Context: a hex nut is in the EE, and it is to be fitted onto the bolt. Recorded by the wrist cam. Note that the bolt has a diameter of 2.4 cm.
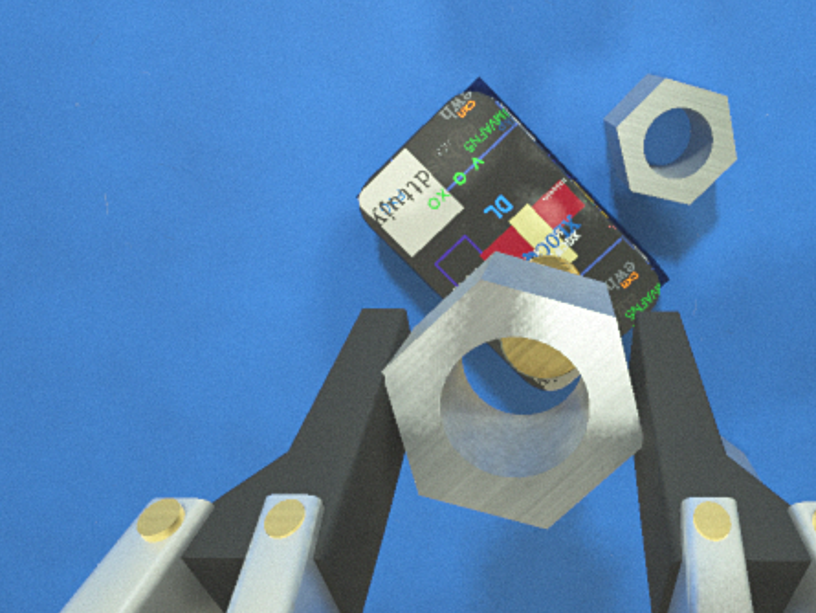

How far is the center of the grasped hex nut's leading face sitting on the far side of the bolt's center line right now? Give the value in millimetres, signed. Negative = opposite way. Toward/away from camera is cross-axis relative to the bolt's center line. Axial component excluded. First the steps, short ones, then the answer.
Leading end at [523, 357], bolt at [544, 337]
Gap along the axis ≈ 30.2 mm
Pushed straight on, it lands at [531, 308]
Its miss has a component of 27.2 px to the near side
Scale that way ≈ 3.8 px/mm
Offset = 27.2 / 3.8 = 7.2 mm
Final answer: -7.2
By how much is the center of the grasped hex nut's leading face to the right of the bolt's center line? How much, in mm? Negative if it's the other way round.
-4.2
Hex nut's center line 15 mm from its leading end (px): [517, 393]
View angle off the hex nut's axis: 23°
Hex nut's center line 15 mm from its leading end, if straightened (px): [517, 393]
